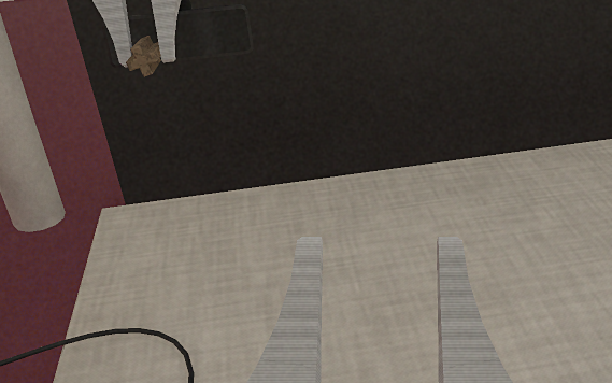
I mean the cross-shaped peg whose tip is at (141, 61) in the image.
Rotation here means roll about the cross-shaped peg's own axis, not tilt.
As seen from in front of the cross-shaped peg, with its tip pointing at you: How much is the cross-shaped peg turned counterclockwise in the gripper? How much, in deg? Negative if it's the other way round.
14
